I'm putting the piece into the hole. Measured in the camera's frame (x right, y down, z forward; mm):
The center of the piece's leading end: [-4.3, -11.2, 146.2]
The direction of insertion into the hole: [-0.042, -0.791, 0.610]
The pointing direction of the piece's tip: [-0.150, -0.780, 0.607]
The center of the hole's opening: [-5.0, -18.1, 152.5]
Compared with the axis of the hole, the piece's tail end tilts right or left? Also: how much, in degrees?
6.2 degrees right
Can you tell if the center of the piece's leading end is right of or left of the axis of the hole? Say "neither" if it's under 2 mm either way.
neither
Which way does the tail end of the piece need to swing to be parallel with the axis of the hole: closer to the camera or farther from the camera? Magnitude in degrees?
0.3 degrees farther
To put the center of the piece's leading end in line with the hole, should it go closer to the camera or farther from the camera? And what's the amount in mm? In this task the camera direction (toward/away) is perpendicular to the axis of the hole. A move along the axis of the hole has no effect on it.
1 mm farther
